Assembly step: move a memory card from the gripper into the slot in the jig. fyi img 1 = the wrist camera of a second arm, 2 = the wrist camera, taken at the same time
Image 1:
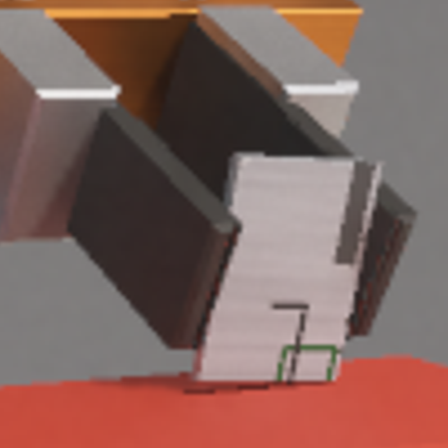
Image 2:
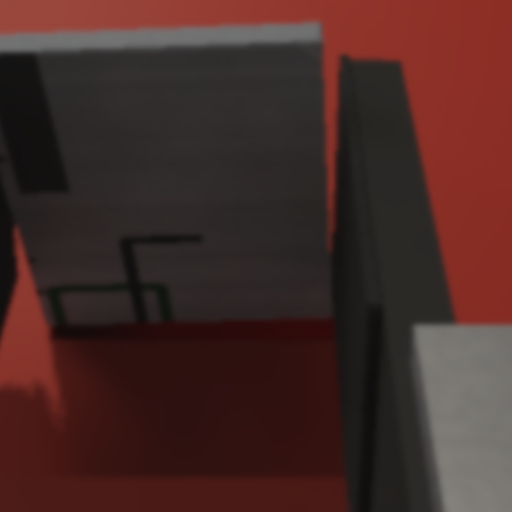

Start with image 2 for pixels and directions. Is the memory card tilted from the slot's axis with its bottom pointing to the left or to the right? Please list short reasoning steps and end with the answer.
Bottom at (189, 311)
30 mm back along its center line: (147, 59)
If it were straight, that would be at (173, 88)
The difference has a component of 24.8 px to the left
At about 14.91 px/mm, that's 24.8 / 14.91 = 1.7 mm
Its back end leans asin(1.7 / 30) = 3° that way, so its bottom points to the right
Answer: Right
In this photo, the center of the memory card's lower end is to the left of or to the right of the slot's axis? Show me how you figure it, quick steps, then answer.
Bottom at (189, 311), slot at (198, 324)
Gap along the axis ≈ 1.0 mm
Pushed straight in, it lands at (190, 317)
Its miss has a component of 8.1 px to the left
Scale that way ≈ 11.87 px/mm
Offset = 8.1 / 11.87 = 0.7 mm
Answer: Left
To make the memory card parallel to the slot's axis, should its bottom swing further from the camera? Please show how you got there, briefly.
If it were straight, the memory card would be seen about 29° from end-on
It's seen about 35° from end-on
Its back end leans 35 - 29 = 6° further from the camera, so its bottom points nearer to the camera
Answer: Yes
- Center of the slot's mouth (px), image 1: (256, 387)
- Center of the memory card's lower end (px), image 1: (263, 381)
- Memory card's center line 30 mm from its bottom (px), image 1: (305, 173)
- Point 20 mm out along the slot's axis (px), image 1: (268, 248)
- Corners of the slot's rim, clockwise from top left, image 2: (55, 310), (342, 311), (344, 338), (51, 337)
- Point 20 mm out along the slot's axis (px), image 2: (190, 190)
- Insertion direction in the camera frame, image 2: [-0.01, 0.66, 0.75]
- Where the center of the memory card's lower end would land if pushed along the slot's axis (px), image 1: (263, 387)
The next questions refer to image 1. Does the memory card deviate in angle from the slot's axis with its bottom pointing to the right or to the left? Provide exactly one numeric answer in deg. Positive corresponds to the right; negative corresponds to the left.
-6
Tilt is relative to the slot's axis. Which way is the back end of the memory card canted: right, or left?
It's canted right.
